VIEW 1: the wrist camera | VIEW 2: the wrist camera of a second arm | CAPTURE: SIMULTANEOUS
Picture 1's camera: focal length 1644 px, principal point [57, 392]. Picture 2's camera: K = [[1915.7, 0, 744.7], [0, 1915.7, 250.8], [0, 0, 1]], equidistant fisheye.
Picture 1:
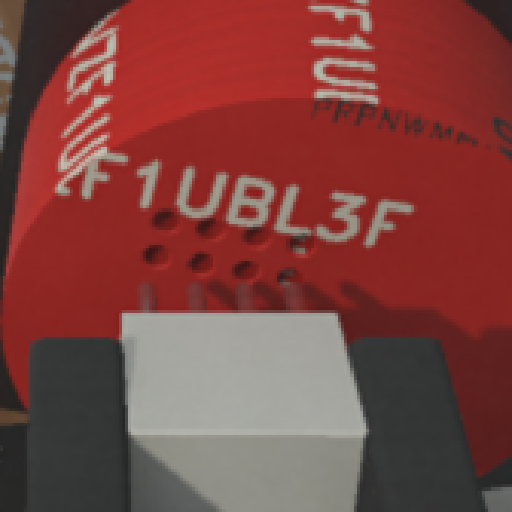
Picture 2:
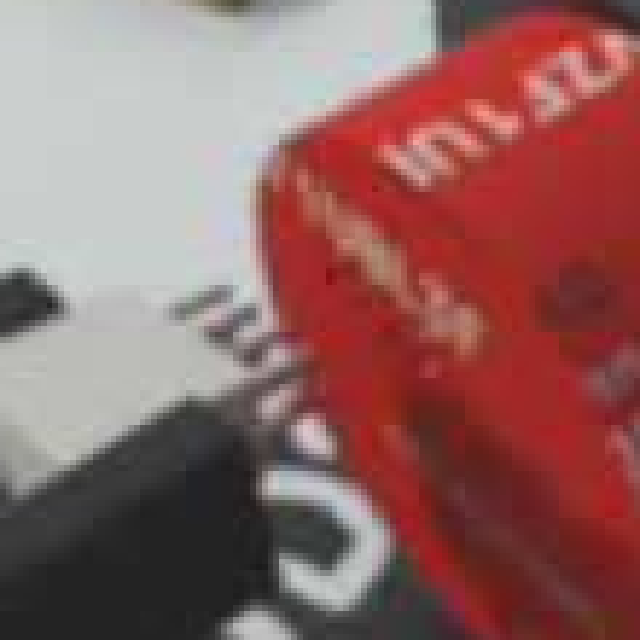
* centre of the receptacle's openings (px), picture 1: [228, 251]
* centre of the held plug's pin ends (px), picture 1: [218, 310]
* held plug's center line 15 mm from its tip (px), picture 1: [230, 393]
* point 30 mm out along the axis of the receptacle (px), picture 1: [228, 450]
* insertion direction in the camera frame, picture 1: [0.07, -0.70, 0.71]
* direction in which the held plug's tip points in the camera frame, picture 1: [0.00, -0.58, 0.81]
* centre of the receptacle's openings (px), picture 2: [376, 302]
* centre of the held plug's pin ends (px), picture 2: [273, 342]
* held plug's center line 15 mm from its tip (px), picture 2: [144, 404]
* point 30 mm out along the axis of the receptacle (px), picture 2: [119, 455]
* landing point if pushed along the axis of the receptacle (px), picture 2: [366, 287]
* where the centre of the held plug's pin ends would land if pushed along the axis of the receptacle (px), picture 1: [219, 242]
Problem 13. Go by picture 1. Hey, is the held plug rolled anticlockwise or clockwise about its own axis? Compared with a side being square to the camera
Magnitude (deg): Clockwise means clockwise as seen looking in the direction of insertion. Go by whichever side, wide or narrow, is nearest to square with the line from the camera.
10° clockwise
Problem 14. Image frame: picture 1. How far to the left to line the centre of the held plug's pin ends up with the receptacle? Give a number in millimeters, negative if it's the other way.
-1.1
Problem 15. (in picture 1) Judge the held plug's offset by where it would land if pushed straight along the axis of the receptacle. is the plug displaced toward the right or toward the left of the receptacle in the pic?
toward the left
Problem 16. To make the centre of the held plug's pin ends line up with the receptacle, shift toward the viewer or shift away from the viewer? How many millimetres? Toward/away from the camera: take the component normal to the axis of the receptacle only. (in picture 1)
1.4 mm away
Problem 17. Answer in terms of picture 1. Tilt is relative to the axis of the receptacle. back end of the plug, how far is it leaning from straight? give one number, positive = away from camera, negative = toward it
-9°
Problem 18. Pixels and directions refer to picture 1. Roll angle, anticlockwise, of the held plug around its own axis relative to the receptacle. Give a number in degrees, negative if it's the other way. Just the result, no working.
+9
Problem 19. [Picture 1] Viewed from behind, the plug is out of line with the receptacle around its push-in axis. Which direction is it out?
Counterclockwise
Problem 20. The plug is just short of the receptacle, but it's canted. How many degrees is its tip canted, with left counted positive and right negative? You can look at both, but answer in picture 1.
+5°
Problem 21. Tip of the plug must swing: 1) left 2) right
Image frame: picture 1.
2
